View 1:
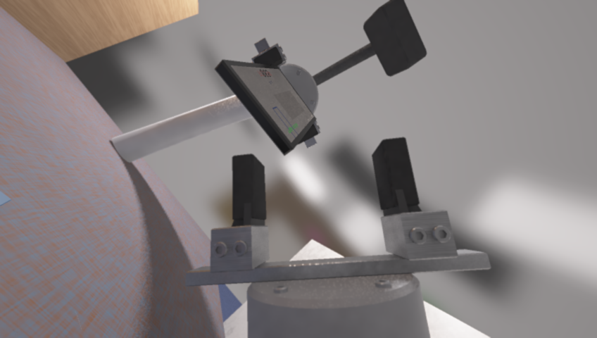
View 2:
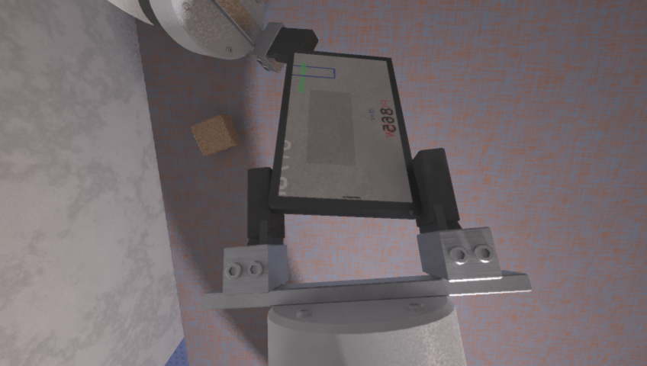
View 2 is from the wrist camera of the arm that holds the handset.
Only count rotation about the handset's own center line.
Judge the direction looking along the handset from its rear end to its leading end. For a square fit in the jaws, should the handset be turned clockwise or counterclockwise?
counterclockwise
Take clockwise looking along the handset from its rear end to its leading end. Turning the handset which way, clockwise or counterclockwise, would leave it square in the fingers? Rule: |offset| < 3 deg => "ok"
counterclockwise
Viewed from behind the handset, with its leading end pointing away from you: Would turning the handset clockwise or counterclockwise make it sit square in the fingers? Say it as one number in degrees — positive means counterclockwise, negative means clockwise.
12
